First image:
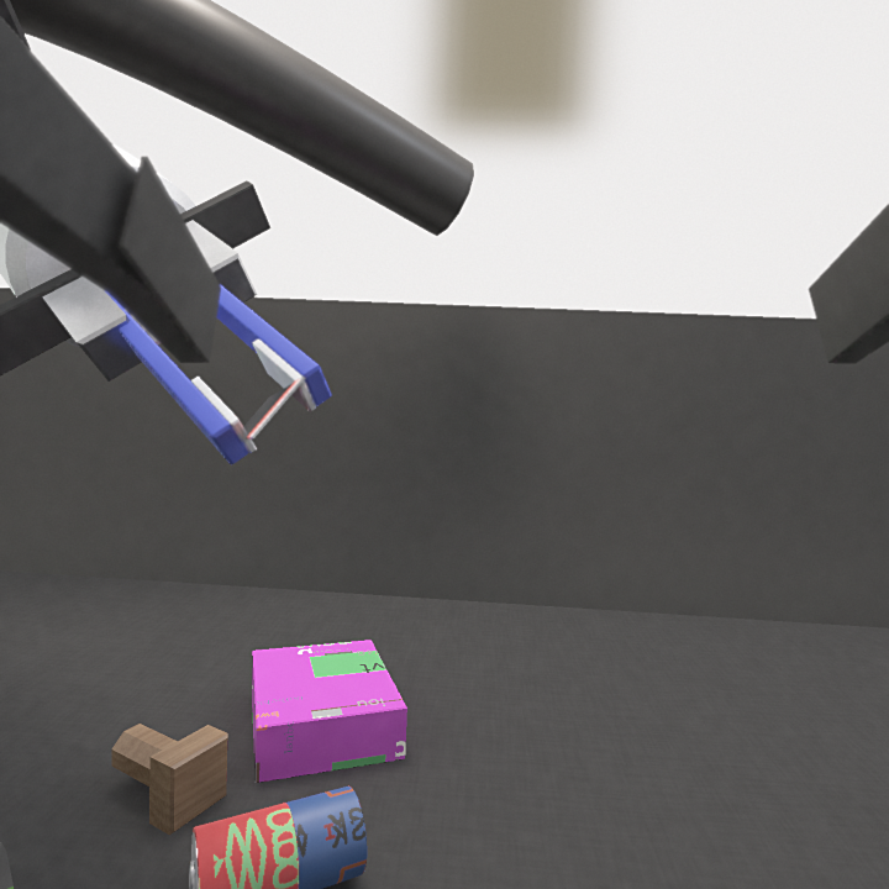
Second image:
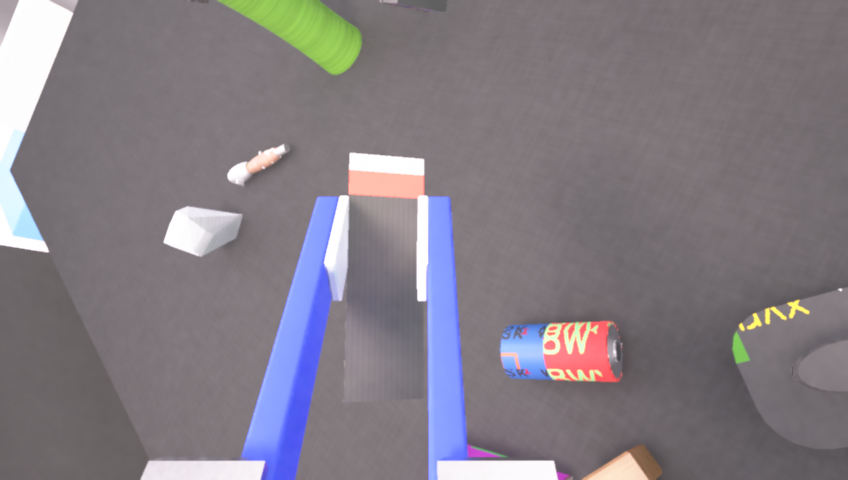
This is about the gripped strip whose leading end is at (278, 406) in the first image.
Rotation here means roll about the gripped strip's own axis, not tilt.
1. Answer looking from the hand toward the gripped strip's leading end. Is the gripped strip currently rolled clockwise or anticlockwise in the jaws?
Clockwise
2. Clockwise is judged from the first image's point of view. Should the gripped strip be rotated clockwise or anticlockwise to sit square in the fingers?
Clockwise
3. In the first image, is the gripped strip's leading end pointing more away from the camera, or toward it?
Toward
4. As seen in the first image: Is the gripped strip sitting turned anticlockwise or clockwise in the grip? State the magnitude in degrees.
Anticlockwise, 15°
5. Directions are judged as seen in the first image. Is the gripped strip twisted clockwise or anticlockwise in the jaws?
Anticlockwise
